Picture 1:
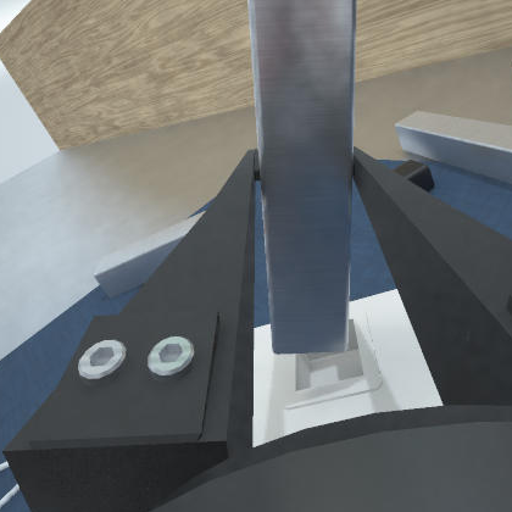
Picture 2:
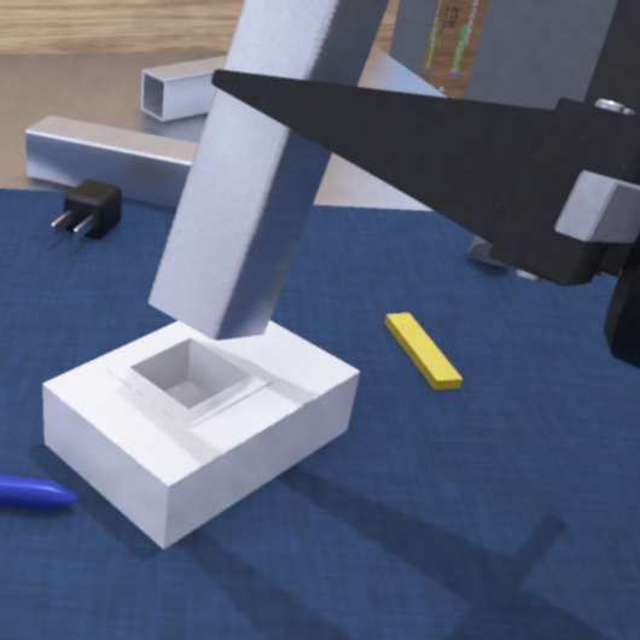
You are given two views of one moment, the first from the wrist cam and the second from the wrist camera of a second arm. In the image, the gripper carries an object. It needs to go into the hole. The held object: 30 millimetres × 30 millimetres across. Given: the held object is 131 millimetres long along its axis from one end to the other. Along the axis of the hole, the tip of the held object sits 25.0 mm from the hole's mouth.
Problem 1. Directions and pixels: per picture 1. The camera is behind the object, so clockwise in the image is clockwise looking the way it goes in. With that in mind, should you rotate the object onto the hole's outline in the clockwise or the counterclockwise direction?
Rotate it in the clockwise direction.
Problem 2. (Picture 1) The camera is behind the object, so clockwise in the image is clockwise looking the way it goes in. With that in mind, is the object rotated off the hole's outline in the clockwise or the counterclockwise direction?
It's rotated off in the counterclockwise direction.
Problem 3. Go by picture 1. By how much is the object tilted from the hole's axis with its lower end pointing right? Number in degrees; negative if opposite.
-19.0
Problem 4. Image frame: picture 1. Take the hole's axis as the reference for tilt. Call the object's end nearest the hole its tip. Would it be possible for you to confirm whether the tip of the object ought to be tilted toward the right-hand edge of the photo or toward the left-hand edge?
It ought to be tilted toward the right-hand edge.
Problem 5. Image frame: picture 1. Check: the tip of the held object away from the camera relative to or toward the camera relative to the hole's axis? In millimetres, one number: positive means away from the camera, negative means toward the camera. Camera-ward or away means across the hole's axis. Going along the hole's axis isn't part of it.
-5.1
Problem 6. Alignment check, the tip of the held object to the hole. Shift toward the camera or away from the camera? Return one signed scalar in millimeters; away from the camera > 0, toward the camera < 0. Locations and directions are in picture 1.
5.1
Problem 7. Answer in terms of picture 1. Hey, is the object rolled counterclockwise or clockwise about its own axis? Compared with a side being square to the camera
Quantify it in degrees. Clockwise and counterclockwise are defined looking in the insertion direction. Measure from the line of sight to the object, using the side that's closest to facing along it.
Counterclockwise, 4.7°
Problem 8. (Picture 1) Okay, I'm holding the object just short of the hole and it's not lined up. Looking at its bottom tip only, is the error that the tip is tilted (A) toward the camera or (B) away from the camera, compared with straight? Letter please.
B
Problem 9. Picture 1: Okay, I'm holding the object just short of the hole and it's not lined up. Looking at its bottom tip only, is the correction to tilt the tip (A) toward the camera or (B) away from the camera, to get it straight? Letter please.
A
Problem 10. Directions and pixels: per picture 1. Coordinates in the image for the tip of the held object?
(306, 322)
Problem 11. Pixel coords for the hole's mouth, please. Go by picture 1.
(326, 352)
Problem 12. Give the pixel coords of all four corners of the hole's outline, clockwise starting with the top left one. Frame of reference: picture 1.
(295, 333), (353, 318), (363, 375), (295, 391)
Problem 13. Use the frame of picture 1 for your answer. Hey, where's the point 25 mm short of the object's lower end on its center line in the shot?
(305, 275)
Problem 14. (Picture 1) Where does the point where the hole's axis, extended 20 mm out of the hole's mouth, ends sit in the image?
(310, 321)
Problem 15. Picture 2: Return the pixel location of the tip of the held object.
(206, 318)
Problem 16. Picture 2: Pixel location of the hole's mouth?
(189, 371)
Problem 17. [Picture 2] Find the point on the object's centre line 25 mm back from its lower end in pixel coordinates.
(230, 247)
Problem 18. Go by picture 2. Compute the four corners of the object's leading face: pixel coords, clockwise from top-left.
(145, 301), (199, 298), (266, 334), (214, 341)
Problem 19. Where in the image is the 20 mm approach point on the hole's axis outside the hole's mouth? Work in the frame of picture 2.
(194, 323)
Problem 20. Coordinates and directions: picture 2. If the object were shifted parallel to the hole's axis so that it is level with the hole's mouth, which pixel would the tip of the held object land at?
(200, 378)
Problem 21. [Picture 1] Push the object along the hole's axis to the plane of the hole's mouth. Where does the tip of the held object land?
(327, 362)
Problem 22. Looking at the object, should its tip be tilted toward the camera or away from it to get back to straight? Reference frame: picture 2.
away
